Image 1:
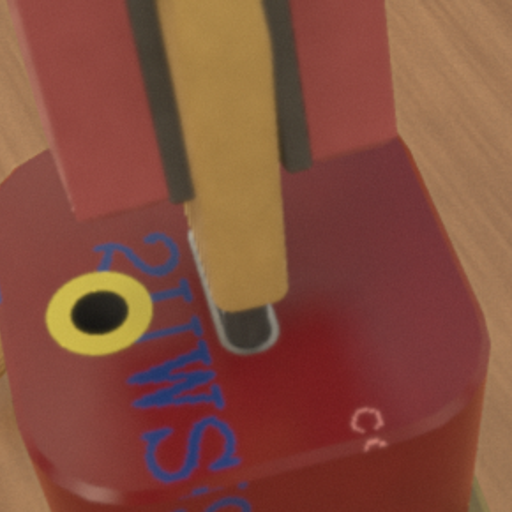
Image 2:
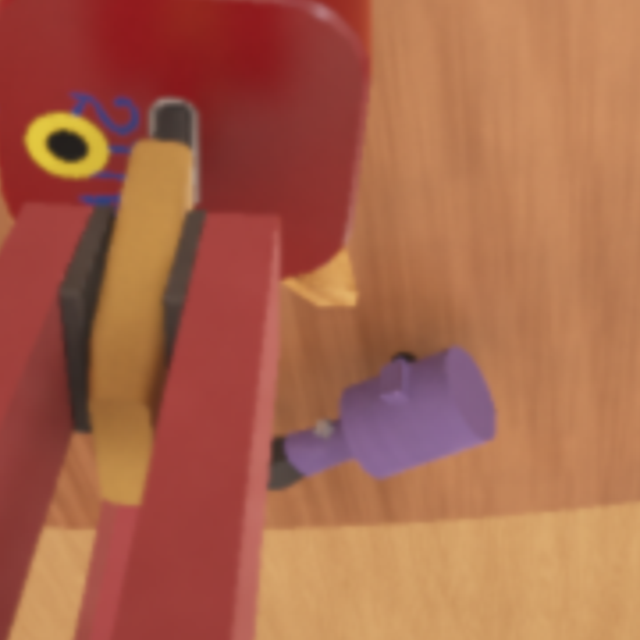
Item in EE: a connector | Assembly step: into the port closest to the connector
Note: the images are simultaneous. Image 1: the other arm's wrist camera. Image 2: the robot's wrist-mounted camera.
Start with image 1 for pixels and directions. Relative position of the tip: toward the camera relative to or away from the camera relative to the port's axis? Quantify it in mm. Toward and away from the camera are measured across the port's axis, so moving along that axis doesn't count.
0.2 mm toward
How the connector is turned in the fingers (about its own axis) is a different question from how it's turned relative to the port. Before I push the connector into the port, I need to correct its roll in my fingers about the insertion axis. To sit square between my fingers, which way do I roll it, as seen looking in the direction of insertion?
Counterclockwise
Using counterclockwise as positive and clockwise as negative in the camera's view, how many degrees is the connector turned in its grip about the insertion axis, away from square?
-3.5°
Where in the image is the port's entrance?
(232, 281)
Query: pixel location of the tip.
(233, 282)
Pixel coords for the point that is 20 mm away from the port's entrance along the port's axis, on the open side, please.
(214, 138)
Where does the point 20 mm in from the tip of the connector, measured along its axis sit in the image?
(214, 138)
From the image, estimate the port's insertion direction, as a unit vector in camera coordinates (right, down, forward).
[-0.01, 0.55, 0.83]
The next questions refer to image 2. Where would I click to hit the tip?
(174, 158)
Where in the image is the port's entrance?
(174, 156)
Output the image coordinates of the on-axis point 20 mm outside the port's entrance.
(152, 274)
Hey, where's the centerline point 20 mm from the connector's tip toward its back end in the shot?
(153, 276)
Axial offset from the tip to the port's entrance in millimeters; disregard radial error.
0.2 mm
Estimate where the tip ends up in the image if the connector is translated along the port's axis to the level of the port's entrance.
(174, 157)
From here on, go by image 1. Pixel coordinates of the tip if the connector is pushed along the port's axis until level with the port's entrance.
(233, 283)
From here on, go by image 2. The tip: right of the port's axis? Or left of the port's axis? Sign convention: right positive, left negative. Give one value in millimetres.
0.0
